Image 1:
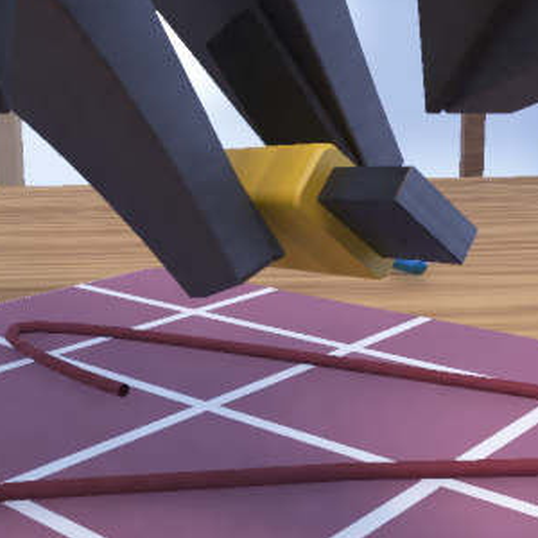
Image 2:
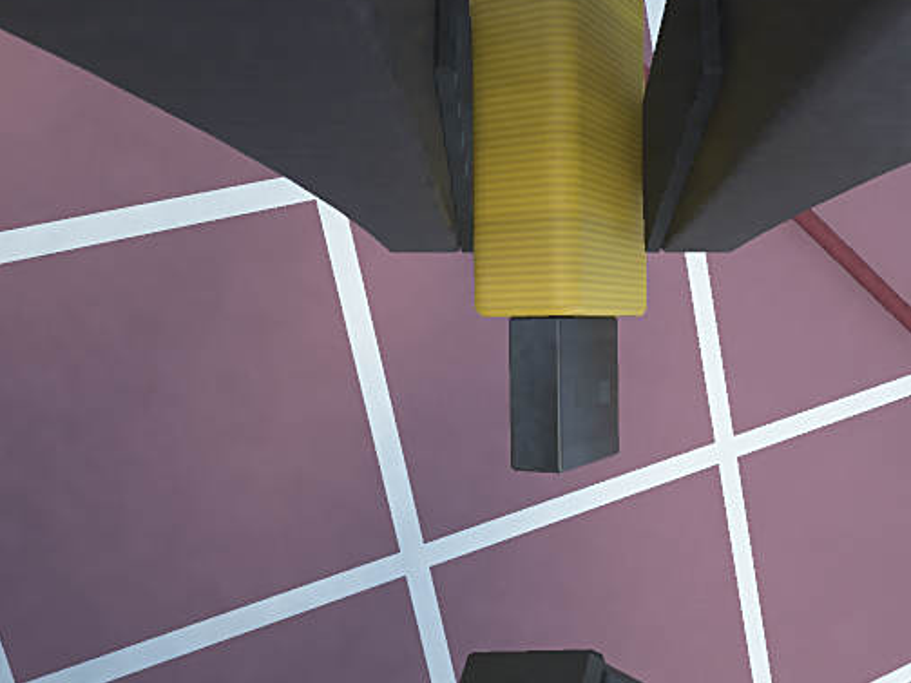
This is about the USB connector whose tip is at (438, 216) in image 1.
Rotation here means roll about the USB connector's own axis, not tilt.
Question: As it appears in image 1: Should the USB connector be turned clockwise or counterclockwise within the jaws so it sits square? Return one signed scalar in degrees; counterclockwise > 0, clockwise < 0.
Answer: -27.4
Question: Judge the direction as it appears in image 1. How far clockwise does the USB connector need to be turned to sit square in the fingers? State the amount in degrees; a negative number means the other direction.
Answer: 27.4
